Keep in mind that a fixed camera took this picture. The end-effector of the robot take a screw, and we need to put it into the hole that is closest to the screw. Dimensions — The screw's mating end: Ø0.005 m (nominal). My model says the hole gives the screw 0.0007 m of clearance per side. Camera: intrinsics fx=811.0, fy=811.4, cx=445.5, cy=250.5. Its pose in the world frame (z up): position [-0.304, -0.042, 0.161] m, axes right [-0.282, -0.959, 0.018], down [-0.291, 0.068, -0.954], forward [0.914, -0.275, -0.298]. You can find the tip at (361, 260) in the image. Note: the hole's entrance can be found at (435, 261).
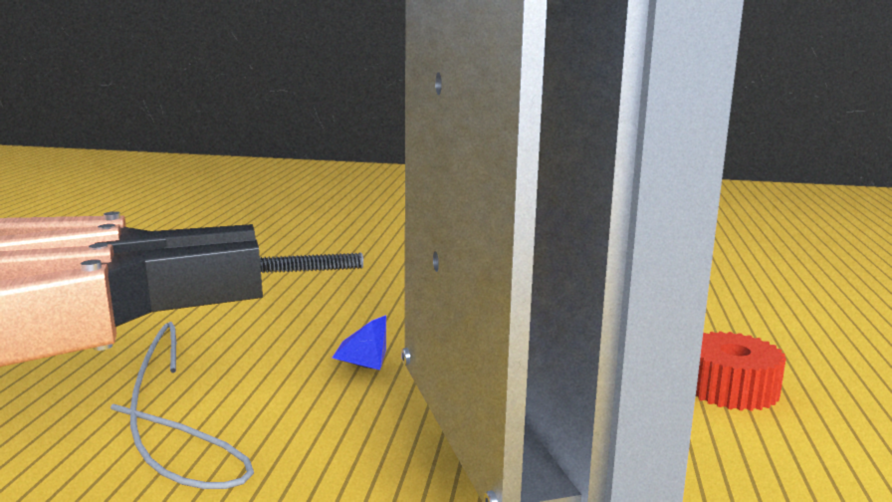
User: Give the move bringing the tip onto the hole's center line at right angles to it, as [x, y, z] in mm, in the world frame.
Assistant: [2.4, 0.0, -2.7]
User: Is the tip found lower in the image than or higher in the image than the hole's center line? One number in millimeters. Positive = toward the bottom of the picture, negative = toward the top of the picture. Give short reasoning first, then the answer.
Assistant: Tip at (361, 260), hole at (435, 261)
Gap along the axis ≈ 23.0 mm
Pushed straight in, it lands at (438, 255)
Its miss has a component of 6.0 px toward the top of the picture
Scale that way ≈ 3.34 px/mm
Offset = 6.0 / 3.34 = 1.8 mm
=> -1.8
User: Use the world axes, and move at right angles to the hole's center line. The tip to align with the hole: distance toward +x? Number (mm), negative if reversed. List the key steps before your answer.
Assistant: Move toward the bottom of the picture ≈ 1.8 mm, along [-0.32, 0.00, -0.95]
Move further from the camera ≈ 3.1 mm, along [0.95, 0.00, -0.32]
x: 1.8 × -0.32 + 3.1 × 0.95 = 2.4 mm
=> 2.4
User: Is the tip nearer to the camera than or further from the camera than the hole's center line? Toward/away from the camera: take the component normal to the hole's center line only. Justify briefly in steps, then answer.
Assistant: Tip at (361, 260), hole at (435, 261)
Gap along the axis ≈ 23.0 mm
Pushed straight in, it lands at (438, 255)
Its miss has a component of 2.7 px nearer to the camera
Scale that way ≈ 0.88 px/mm
Offset = 2.7 / 0.88 = 3.1 mm
=> nearer
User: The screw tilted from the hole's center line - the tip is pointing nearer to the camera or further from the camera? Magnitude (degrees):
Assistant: further, 2°
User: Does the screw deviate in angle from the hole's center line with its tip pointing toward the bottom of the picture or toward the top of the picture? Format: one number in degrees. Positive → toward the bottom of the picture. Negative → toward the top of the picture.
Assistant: 2
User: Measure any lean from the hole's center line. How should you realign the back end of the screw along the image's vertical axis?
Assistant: Tilt it down
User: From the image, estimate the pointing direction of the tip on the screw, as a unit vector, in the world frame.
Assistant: [0.03, -1.00, -0.04]
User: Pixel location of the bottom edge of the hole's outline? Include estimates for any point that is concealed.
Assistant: (436, 272)
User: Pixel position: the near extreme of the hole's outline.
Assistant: (438, 261)
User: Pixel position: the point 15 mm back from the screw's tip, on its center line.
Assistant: (310, 262)
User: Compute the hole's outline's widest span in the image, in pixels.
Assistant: 21 px
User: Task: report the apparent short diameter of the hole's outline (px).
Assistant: 6 px
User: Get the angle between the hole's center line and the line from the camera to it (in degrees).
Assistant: 75°
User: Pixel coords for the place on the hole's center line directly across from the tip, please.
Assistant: (360, 267)
